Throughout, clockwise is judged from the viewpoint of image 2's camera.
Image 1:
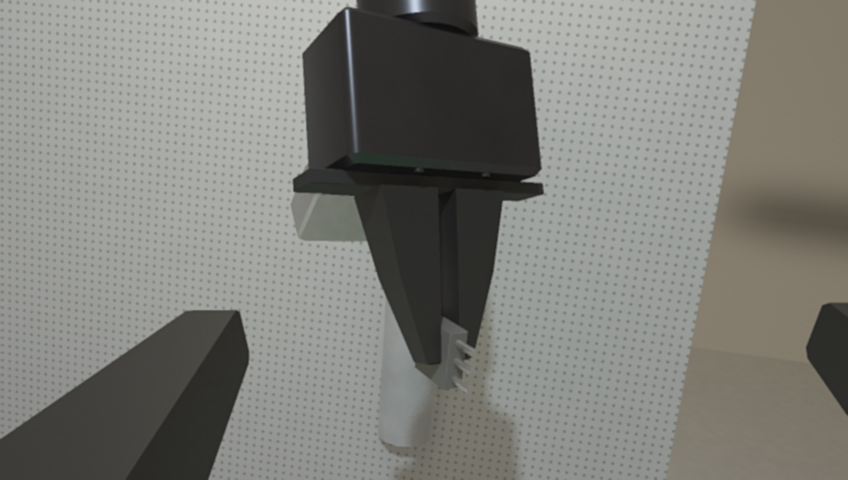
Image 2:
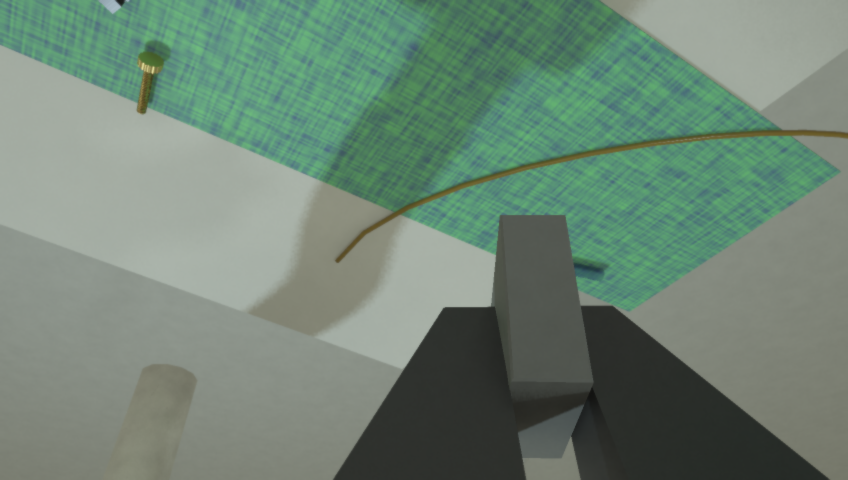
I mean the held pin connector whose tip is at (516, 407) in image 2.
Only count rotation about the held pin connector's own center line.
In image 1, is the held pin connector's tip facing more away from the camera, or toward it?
toward
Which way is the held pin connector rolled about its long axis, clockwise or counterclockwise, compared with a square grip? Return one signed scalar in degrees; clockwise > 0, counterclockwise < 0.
2
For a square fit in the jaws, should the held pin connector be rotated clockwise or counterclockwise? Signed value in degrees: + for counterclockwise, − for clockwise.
2
